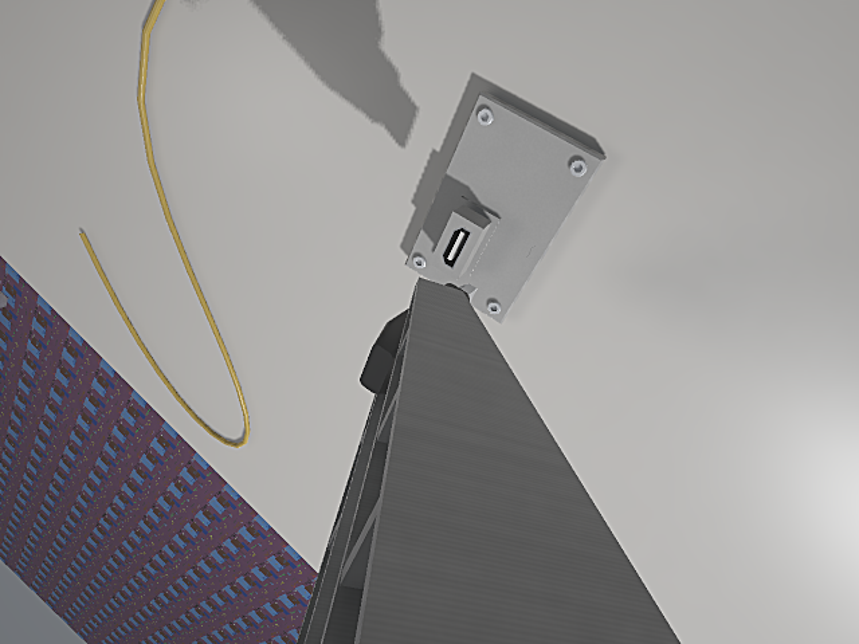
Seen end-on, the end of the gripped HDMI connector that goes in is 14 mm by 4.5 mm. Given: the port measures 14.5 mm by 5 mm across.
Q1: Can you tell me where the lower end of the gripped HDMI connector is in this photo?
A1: (460, 303)
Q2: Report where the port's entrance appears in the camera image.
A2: (454, 247)
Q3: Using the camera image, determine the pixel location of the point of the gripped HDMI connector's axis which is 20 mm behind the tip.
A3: (428, 328)
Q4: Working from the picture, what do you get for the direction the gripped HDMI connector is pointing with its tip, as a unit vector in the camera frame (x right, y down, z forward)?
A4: [0.46, -0.34, 0.82]
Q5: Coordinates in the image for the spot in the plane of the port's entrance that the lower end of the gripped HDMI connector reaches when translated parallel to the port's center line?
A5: (488, 271)
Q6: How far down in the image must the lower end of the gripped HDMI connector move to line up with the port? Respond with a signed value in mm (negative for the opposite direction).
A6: -7.0
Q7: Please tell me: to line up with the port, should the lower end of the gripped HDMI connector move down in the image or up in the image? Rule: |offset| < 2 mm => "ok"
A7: up
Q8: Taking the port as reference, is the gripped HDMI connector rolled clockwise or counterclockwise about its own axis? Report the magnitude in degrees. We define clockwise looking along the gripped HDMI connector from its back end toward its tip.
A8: counterclockwise, 2.6 degrees
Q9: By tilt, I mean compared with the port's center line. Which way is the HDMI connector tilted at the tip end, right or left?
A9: Right
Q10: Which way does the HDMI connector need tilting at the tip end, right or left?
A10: Left
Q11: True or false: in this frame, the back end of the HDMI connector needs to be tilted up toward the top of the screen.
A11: False
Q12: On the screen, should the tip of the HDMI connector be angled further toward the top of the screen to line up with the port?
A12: Yes
